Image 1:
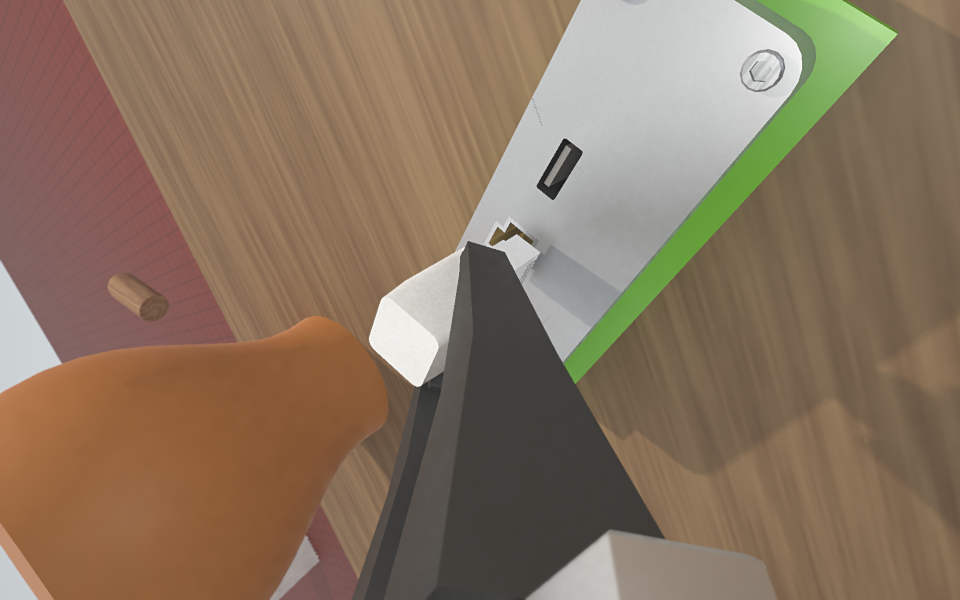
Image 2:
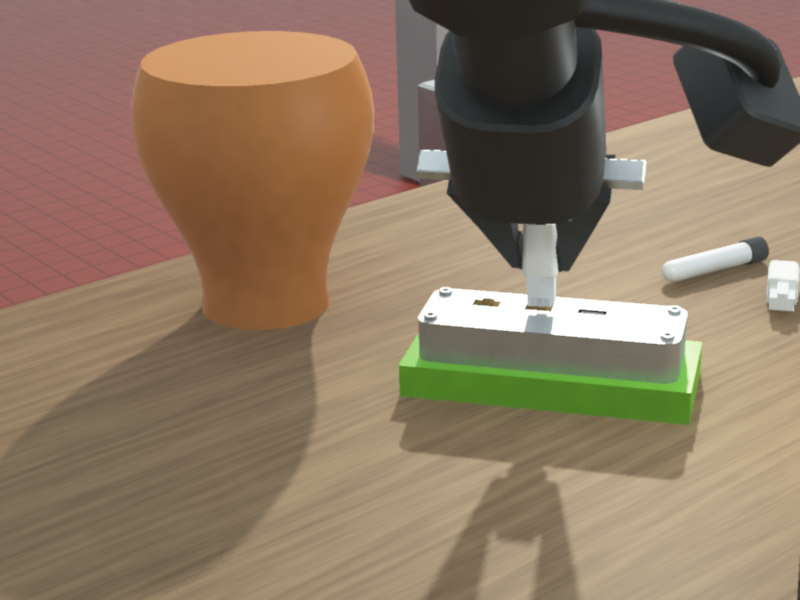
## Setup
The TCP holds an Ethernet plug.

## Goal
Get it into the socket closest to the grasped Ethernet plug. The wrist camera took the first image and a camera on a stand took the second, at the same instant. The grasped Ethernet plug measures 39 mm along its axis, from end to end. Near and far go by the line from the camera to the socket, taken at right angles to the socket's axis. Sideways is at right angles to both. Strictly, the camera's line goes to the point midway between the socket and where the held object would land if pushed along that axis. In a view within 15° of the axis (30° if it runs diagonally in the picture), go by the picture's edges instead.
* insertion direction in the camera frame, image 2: [0.03, 0.91, 0.40]
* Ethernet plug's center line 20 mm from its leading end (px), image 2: (541, 260)
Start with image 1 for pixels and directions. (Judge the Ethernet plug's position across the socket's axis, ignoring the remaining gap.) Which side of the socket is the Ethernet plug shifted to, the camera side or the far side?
The camera side, 3.2 mm.
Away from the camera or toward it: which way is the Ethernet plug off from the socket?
toward
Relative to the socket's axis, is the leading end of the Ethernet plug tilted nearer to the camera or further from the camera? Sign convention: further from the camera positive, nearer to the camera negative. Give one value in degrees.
-1
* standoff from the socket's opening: 3.9 mm
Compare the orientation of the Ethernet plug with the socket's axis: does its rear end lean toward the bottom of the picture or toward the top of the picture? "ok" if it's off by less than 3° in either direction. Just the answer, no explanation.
ok
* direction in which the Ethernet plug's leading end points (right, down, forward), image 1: [0.57, -0.40, 0.72]
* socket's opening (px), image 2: (538, 307)
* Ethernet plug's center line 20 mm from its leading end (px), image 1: (465, 298)
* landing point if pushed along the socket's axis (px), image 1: (527, 256)
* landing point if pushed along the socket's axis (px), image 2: (541, 311)
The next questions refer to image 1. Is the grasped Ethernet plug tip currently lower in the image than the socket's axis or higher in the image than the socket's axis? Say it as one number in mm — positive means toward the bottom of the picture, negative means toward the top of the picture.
3.2
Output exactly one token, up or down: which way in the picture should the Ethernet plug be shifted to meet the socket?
up
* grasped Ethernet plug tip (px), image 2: (541, 303)
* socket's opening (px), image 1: (510, 250)
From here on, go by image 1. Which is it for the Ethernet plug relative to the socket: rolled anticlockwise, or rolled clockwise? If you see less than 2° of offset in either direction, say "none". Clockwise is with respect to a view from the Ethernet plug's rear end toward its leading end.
anticlockwise
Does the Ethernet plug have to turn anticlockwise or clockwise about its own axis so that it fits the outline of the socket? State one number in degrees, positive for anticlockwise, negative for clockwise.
-3
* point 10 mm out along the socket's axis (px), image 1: (486, 265)
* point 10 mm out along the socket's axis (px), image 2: (539, 286)
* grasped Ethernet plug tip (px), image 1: (518, 262)
